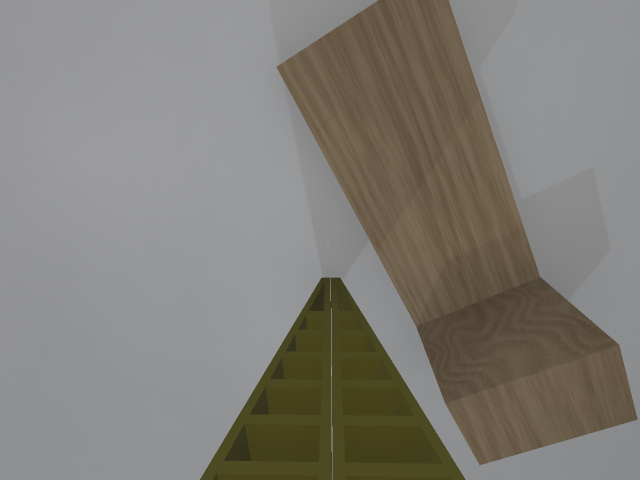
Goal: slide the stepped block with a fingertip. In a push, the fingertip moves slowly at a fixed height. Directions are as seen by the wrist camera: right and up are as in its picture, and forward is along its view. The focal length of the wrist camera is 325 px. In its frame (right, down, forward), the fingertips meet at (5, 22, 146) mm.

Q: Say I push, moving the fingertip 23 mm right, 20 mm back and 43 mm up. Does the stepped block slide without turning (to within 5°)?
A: No.

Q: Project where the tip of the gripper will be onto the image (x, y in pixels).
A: (393, 186)

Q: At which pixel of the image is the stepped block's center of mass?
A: (474, 292)

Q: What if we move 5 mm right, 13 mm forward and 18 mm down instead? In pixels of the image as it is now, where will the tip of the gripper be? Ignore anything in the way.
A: (339, 321)

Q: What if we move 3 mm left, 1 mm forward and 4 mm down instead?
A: (324, 299)
